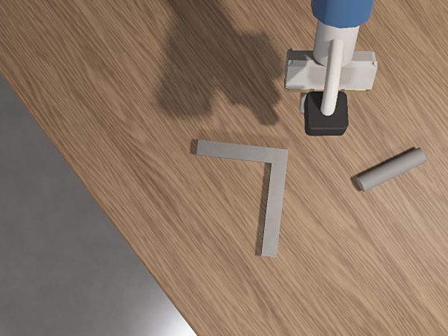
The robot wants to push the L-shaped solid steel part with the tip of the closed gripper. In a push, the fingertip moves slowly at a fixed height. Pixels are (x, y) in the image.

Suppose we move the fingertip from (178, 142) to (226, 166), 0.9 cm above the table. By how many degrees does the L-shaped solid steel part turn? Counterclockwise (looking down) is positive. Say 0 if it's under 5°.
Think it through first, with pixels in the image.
In the image, it goes mostly right.
The center of mass is at (258, 181).
The push's line passes through the center of mass.
Pushing right, through the center of mass, slides it with almost no turn.
Answer: 0
